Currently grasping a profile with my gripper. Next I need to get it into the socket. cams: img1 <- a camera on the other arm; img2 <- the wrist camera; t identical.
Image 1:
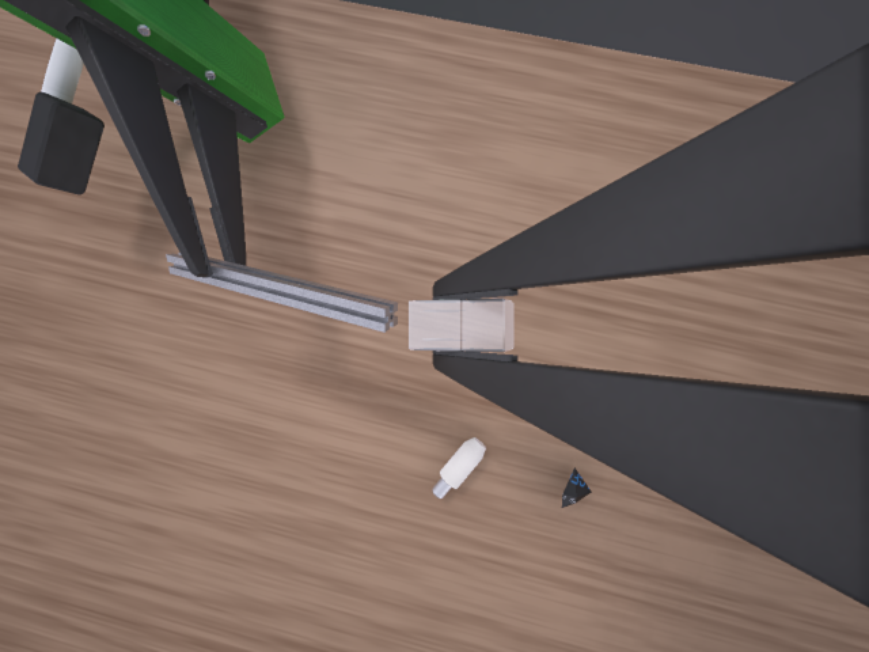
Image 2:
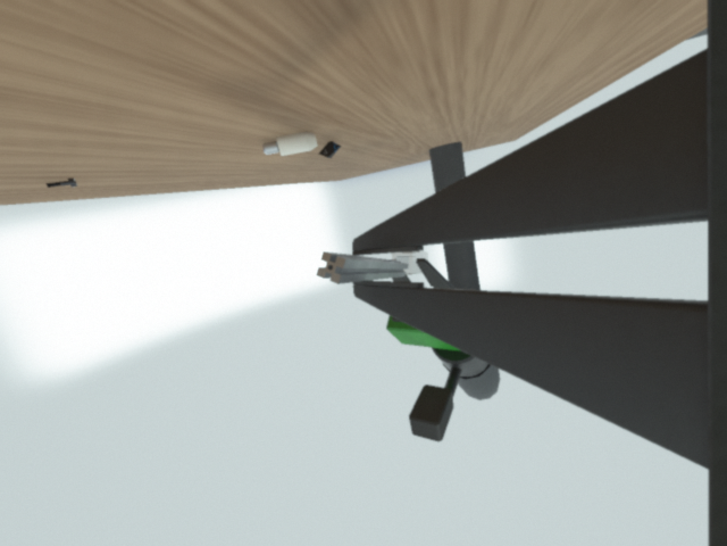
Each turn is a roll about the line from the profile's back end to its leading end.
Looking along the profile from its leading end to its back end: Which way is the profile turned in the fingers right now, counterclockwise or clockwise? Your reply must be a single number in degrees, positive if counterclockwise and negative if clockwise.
20

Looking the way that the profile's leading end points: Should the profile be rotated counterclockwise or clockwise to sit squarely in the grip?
Counterclockwise
